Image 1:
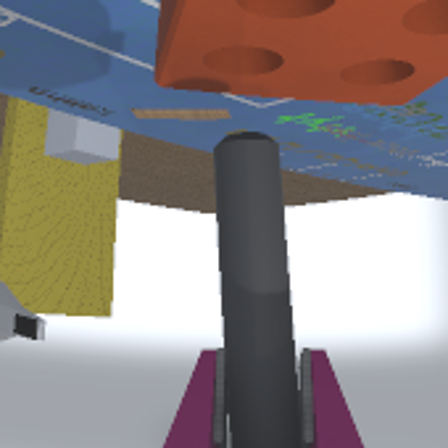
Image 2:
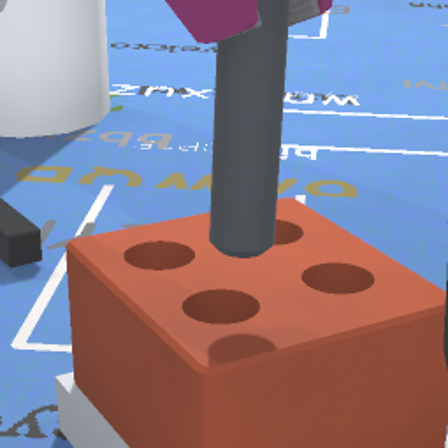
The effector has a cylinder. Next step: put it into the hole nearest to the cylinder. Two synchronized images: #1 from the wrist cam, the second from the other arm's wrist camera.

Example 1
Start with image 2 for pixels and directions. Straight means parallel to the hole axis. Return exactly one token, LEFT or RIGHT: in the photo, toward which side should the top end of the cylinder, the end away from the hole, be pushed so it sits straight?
LEFT
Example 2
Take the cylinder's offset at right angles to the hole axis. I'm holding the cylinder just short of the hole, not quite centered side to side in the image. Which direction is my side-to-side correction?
Leftward.
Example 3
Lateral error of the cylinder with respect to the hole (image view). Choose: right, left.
Right
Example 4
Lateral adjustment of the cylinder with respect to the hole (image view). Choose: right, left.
Left
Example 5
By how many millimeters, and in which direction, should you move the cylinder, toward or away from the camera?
3 mm away from the camera
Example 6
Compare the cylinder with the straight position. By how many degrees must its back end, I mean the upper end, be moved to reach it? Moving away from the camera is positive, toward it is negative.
-3°
